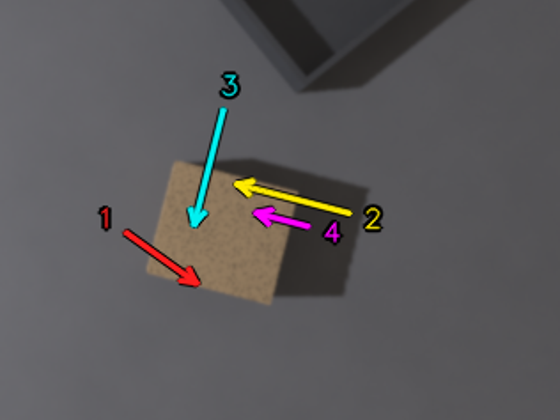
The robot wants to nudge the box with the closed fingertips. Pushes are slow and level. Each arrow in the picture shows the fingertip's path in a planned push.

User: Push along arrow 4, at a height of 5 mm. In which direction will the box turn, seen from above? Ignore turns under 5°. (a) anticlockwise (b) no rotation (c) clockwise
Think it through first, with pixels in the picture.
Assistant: The push goes from (308, 226) to (256, 213).
In the picture, it goes mostly left.
The center of mass is at (219, 231).
The push's line passes above the center of mass.
Pushing left, above the center of mass, turns it counterclockwise.
Answer: a
